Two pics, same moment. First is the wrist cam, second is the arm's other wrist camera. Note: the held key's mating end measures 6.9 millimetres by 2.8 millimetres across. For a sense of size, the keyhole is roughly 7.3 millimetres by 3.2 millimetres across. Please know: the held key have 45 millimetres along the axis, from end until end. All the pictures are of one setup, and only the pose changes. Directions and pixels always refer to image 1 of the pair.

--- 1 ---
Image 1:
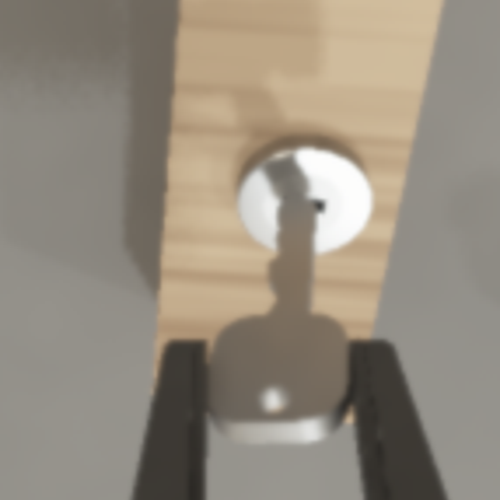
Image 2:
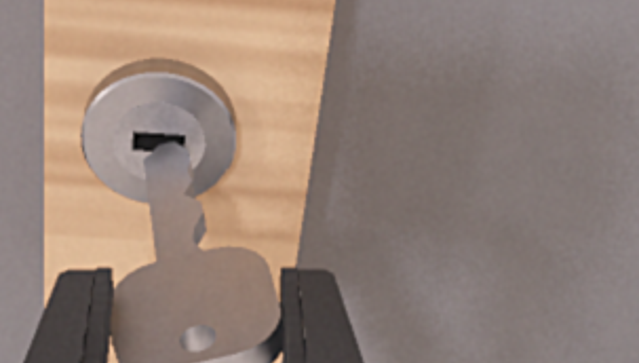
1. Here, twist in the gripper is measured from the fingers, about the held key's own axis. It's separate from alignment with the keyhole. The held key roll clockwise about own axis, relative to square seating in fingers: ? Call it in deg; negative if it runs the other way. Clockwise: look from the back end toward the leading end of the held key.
-11
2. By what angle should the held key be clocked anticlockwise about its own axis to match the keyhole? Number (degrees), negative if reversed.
-15
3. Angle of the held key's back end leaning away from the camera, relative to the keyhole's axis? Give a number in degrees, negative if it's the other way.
0
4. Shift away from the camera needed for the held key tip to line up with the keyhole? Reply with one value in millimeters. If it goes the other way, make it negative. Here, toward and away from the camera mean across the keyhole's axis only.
1.4
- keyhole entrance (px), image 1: (304,205)

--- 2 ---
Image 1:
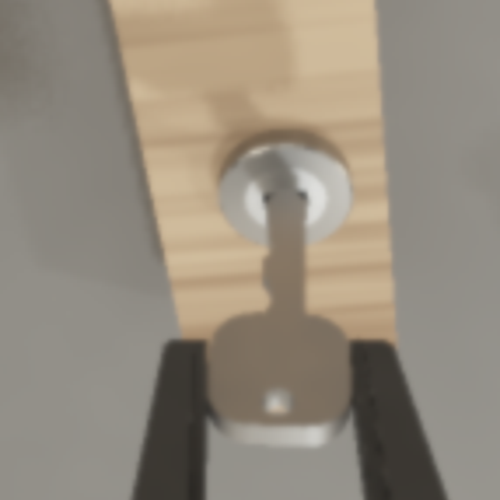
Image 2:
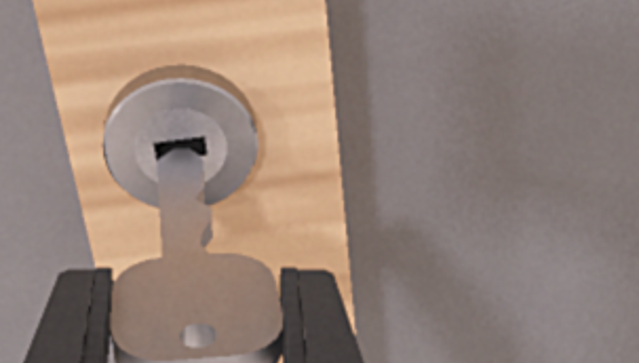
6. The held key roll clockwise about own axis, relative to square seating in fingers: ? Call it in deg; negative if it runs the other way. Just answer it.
-2
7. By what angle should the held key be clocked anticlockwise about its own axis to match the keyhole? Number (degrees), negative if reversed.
6
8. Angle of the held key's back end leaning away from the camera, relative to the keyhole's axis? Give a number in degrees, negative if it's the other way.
2
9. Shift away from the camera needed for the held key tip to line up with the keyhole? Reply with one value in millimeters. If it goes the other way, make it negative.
1.2
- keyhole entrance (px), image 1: (285,199)

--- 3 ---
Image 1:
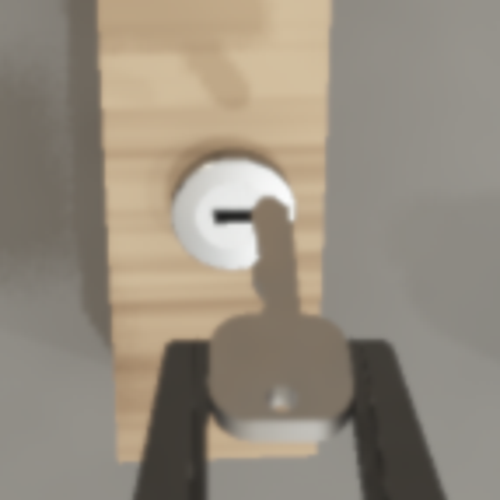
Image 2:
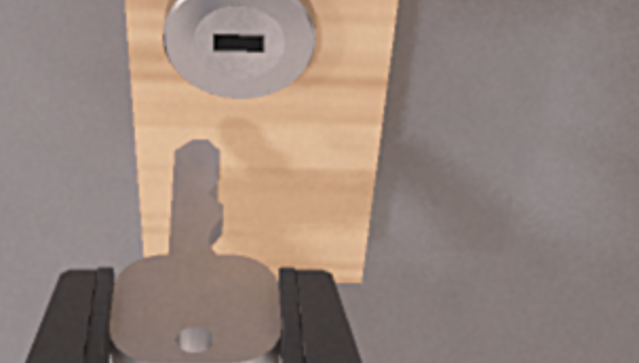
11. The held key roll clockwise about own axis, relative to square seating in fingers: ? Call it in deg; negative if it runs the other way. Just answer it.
0
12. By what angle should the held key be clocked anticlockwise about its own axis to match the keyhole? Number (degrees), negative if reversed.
0
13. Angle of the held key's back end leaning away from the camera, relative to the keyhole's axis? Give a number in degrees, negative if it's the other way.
11
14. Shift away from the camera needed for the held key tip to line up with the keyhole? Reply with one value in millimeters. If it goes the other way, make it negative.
8.3
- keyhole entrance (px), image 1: (233,216)

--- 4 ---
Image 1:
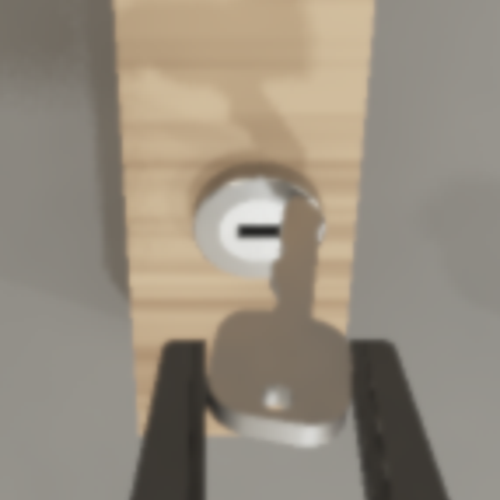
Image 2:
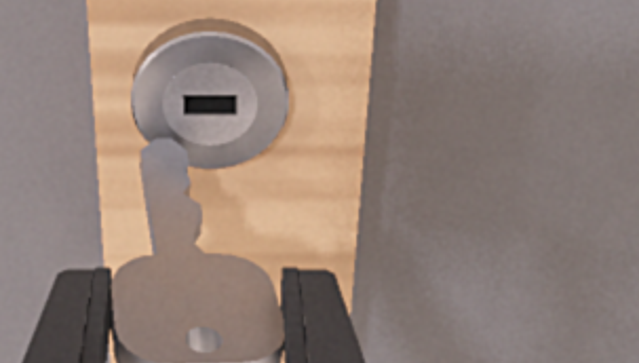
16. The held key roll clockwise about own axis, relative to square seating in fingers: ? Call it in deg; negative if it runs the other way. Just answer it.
5
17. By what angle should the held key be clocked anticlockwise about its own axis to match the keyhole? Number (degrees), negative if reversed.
5
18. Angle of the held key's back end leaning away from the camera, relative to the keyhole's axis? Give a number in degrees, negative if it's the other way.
-1
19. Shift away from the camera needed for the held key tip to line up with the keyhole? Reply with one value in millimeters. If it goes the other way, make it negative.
5.7
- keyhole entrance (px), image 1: (259,231)

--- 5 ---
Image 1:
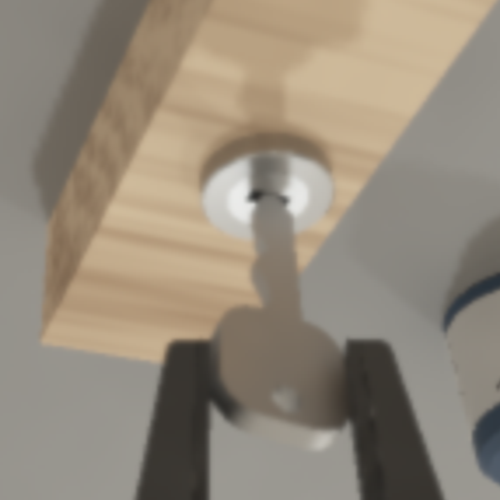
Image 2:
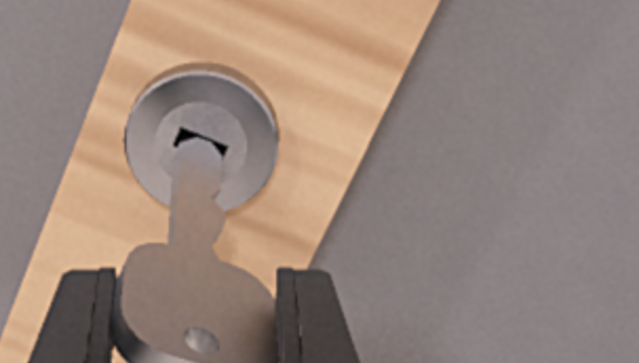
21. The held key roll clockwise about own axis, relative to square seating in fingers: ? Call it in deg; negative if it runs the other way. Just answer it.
22
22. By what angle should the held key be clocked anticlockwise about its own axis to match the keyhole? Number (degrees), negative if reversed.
0
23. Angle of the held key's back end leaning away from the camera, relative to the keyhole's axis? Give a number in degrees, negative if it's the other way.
-11
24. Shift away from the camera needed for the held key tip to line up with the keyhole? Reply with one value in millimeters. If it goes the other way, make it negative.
0.1
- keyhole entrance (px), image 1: (268,199)
